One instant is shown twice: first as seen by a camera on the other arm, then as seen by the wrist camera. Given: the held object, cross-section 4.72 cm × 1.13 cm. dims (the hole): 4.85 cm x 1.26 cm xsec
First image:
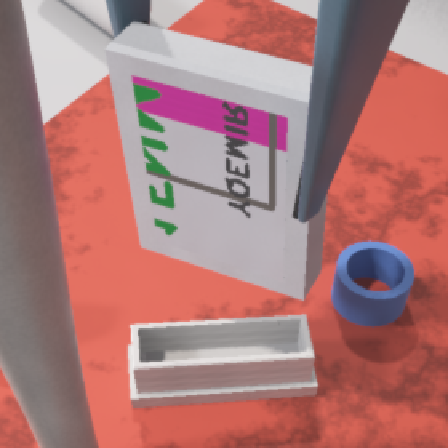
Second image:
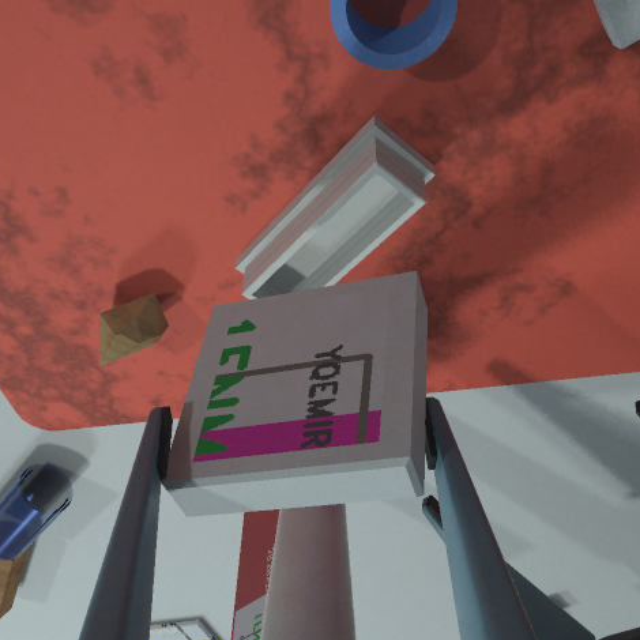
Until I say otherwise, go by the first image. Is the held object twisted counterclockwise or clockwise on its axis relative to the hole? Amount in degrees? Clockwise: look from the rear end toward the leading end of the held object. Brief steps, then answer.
Across its leading end, its midline runs from x=155, y=238 to x=308, y=288
Matched to the hole, that would run from x=144, y=270 to x=314, y=255
So it's rolled about 33° clockwise
Answer: Clockwise, 33°
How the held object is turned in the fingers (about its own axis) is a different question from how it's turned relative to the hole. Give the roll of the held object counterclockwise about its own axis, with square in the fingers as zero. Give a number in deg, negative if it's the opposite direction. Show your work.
Across its leading end, its midline runs from x=155, y=238 to x=308, y=288
Square in the fingers, that would run from x=170, y=224 to x=293, y=304
So it's rolled about 18° counterclockwise
Answer: 18
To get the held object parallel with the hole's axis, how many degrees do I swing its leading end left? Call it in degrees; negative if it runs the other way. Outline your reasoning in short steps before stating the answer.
Leading end at x=229, y=263
50 mm back along its center line: x=219, y=65
If it were straight, that would be at x=233, y=73
The difference has a component of 14.9 px left
At about 4.94 px/mm, that's 14.9 / 4.94 = 3.0 mm
Its rear end leans asin(3.0 / 50) = 3° that way, so its leading end points right
Answer: 3
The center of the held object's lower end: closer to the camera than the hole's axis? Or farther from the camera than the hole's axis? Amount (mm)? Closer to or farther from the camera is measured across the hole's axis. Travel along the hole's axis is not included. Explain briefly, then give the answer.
The first image: leading end at x=229, y=263, hole at x=222, y=340
The second image: leading end at x=319, y=304, hole at x=328, y=251
Let g be the gap along the axis, d the offset away from the first image's camera, and s the offset to the right in the first image
s ≈ 1.7 mm
In the first image it looks 19.9 mm out along the axis: 0.65 g + 0.76 d = 19.9
In the second image it looks 11.8 mm out along the axis: 0.61 g - 0.57 d - 0.55 s = 11.8
Solving: g = 25.2 mm, d = 4.6 mm
Answer: Farther, 4.6 mm
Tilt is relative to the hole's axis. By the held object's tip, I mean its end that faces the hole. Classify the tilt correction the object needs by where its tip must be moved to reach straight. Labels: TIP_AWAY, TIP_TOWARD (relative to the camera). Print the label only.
TIP_AWAY
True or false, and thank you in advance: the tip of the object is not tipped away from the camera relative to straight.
True
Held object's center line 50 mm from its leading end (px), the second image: x=289, y=485
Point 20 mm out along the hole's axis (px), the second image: x=327, y=304
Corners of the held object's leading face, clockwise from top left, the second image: x=220, y=305, x=412, y=272, x=421, y=303, x=235, y=334
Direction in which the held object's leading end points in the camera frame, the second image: [0.11, -0.73, 0.67]
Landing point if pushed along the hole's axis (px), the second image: x=321, y=237
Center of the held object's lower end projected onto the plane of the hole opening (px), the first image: x=228, y=328
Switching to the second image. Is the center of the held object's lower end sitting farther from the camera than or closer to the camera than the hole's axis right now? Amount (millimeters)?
Closer, 4.4 mm
